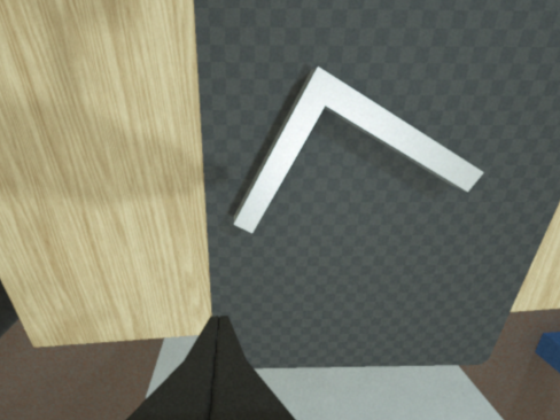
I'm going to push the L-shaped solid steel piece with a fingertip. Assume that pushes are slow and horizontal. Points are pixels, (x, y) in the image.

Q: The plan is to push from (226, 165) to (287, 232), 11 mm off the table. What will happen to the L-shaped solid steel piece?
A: It slides, and turns counterclockwise by about 25° (seen from above).
